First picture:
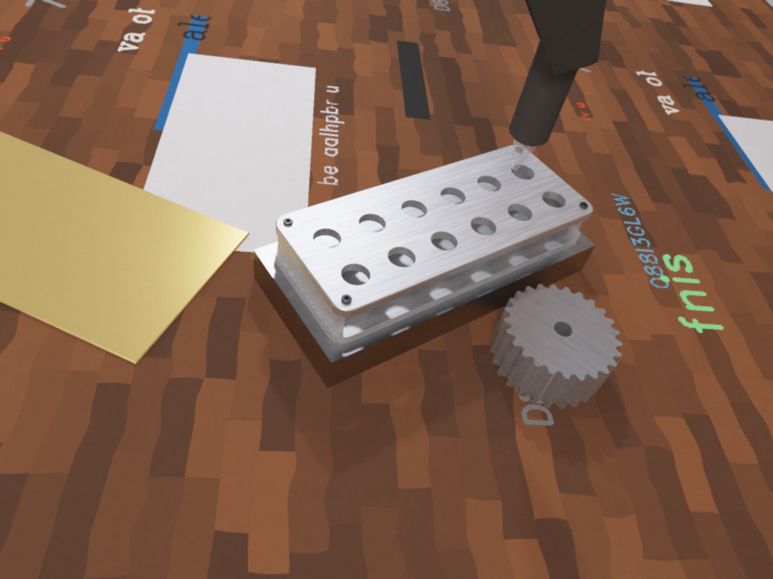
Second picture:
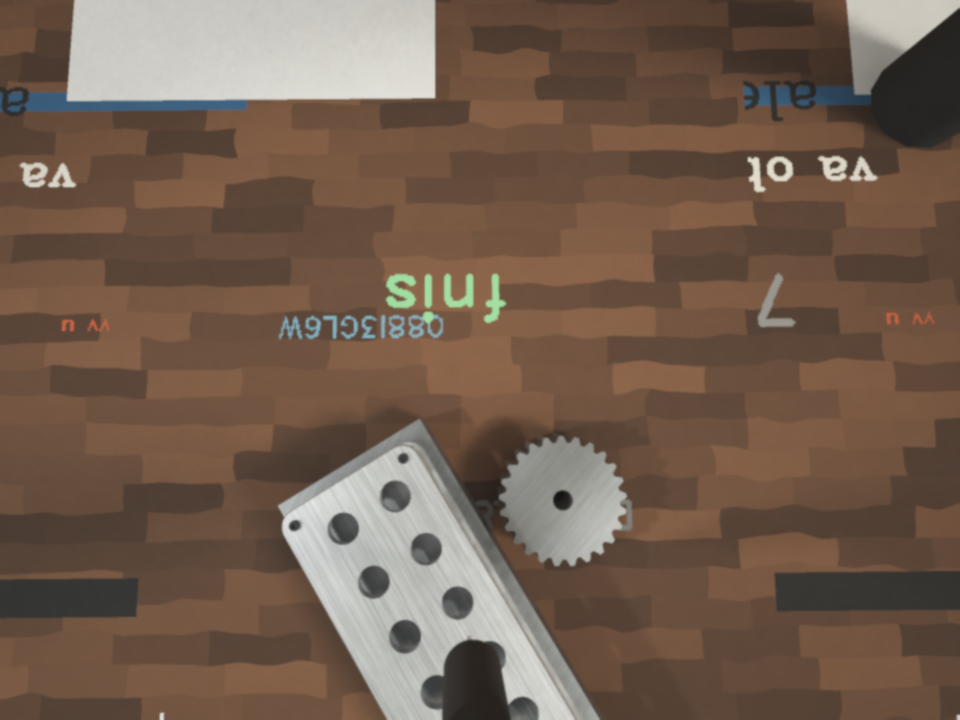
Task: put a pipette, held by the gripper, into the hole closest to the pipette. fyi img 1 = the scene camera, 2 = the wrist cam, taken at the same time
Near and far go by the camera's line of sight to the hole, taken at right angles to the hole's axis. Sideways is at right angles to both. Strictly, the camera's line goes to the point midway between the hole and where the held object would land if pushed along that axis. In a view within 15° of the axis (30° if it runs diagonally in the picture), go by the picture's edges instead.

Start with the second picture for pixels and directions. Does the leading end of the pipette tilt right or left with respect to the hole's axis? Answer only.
left
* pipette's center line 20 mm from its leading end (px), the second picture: (472, 672)
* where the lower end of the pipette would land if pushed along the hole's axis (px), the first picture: (489, 234)
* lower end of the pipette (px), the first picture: (514, 169)
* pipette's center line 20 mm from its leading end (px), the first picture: (530, 128)
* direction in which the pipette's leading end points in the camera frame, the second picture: [-0.05, 0.09, 0.99]
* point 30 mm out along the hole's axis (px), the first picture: (503, 172)
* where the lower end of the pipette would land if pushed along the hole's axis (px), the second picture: (472, 597)
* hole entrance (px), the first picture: (483, 226)
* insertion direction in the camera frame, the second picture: [0.00, 0.10, 0.99]
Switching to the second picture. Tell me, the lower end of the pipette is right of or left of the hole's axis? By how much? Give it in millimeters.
5.1 mm right
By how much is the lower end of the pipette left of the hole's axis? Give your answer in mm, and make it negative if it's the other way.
-5.1
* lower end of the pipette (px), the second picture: (469, 639)
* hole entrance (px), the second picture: (457, 602)
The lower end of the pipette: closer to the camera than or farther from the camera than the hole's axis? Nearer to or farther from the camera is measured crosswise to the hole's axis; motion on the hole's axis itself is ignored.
closer
